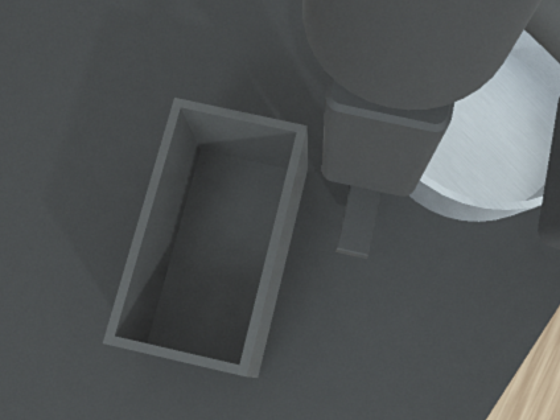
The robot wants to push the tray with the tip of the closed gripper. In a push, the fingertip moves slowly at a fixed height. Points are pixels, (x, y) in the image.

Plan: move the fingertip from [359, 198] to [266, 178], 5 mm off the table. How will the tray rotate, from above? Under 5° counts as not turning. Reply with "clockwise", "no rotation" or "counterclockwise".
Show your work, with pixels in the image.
In the image, it goes mostly left.
The center of mass is at [219, 246]. Projected to the push's height, it's at [224, 254].
The push's line passes above the center of mass.
Pushing left, above the center of mass, turns it counterclockwise.
Answer: counterclockwise
